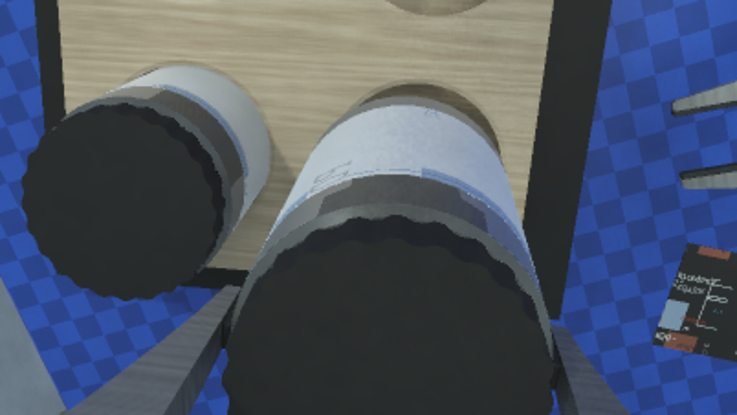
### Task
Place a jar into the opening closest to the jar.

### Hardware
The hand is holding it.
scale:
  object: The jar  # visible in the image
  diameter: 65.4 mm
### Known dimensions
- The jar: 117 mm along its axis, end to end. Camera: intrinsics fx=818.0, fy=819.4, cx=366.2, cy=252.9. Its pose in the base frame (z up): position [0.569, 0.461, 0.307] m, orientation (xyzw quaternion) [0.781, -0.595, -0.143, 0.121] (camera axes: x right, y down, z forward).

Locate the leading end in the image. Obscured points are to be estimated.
(404, 197)
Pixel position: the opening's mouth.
(416, 169)
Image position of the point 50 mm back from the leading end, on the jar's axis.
(398, 257)
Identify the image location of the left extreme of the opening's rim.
(332, 167)
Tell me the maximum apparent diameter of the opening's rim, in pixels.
169 px
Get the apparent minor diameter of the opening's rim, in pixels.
163 px
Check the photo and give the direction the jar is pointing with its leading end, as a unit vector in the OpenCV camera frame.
[0.07, -0.38, 0.92]
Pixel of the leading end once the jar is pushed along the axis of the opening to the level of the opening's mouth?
(410, 150)
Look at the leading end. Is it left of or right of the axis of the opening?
Left
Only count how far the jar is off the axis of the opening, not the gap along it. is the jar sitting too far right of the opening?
no
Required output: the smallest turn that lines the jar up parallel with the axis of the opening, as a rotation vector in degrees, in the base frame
[-1, 1, 0]
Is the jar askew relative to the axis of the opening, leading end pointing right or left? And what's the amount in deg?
0°
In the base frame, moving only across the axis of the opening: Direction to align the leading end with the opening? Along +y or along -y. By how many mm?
-y, 4 mm
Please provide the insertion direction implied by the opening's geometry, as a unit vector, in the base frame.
[0.00, 0.00, -1.00]
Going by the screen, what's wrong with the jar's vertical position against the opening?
It's high
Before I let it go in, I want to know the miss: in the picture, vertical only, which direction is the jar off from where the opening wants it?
Up
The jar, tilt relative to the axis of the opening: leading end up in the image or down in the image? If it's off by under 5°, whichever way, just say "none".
none
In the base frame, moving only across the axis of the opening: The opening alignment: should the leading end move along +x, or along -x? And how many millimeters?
-x, 7 mm
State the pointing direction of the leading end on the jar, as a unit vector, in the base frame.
[0.02, 0.01, -1.00]
